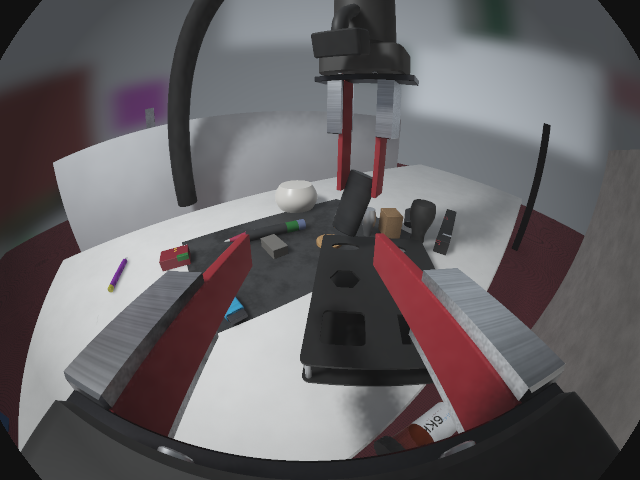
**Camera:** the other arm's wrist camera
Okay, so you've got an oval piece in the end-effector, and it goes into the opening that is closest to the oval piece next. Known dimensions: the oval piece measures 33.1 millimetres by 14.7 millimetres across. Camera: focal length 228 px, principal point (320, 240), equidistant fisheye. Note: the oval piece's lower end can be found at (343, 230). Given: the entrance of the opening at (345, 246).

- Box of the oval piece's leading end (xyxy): [332, 224, 354, 236]
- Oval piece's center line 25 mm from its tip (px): (350, 212)
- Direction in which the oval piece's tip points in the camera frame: [-0.27, 0.82, 0.51]
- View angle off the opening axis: 59°
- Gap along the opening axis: 22.1 mm
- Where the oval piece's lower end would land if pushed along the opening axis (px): (342, 246)
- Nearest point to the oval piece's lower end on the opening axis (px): (346, 230)

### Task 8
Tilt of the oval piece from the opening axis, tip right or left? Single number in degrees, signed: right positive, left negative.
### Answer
-16

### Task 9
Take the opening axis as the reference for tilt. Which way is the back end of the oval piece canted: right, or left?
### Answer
It's canted right.

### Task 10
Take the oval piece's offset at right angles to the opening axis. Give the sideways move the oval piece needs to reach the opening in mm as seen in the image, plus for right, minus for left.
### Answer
+4.4 mm

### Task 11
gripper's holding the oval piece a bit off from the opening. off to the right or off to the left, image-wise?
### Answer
to the left

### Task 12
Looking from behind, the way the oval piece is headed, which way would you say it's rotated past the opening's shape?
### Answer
Clockwise.
